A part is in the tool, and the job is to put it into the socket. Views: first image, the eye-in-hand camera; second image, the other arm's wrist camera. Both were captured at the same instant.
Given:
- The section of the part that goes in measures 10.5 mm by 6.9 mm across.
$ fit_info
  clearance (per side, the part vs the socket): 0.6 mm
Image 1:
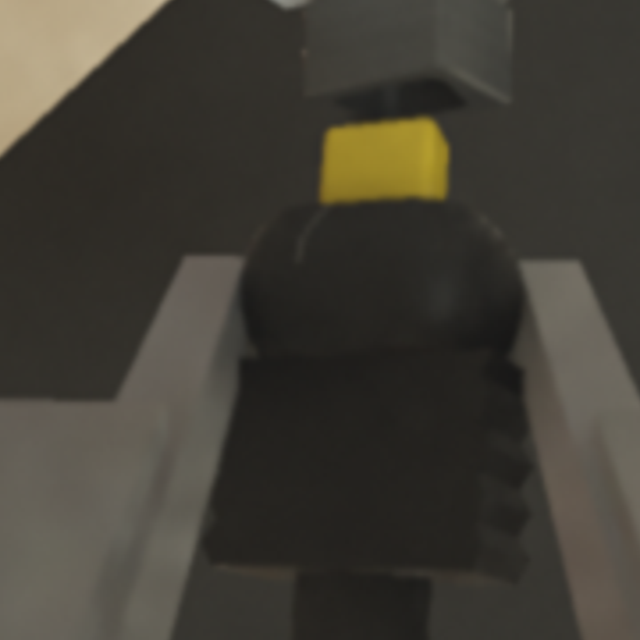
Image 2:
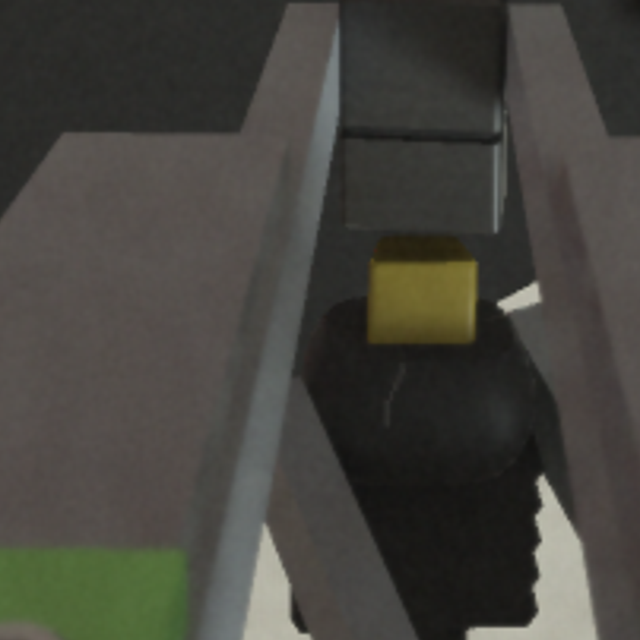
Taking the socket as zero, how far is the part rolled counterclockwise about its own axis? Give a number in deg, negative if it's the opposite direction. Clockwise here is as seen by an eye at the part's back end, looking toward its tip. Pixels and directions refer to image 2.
-10

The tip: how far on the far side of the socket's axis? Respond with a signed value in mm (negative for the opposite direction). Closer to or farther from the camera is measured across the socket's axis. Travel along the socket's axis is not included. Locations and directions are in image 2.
-1.5

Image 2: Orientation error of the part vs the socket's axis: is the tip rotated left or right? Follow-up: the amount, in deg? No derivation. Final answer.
1 degree right

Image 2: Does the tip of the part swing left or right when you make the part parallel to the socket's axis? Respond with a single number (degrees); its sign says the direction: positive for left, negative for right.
+1

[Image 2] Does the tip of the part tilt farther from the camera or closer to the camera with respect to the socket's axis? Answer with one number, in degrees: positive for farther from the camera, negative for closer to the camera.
+3

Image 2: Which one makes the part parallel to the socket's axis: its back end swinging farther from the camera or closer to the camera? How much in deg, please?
3 degrees farther
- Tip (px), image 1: (393, 136)
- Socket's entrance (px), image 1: (406, 101)
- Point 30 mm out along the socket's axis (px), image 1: (399, 439)
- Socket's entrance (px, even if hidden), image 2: (425, 206)
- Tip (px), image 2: (421, 248)
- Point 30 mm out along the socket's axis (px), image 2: (424, 480)
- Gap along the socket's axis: 3.7 mm
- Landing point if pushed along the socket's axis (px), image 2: (421, 213)
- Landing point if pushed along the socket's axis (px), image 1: (394, 97)

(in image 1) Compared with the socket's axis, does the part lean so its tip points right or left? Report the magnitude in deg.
2 degrees right

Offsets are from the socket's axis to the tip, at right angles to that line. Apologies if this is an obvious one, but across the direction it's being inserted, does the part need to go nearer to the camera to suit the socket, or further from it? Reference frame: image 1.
further
